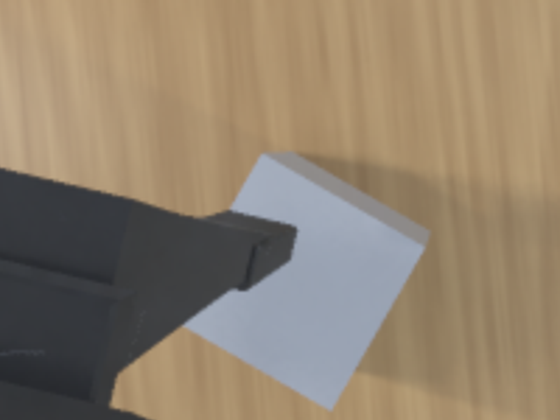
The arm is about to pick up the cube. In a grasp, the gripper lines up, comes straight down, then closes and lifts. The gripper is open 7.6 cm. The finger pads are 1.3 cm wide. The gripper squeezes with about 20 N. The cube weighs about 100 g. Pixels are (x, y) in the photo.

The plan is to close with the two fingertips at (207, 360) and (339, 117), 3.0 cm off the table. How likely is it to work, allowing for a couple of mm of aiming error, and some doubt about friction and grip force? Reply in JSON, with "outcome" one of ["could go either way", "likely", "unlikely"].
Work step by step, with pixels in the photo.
Way in: clear.
The fingers overlap it by 1.8 cm from their tips.
Width at the pads: 4.8 cm
Once gripped, the pads press on it head-on.
Weight: about 100 g
Center of mass: (309, 270), 1.3 cm horizontally from the middle of where it's gripped
The pads can hold that.
Answer: {"outcome": "likely"}
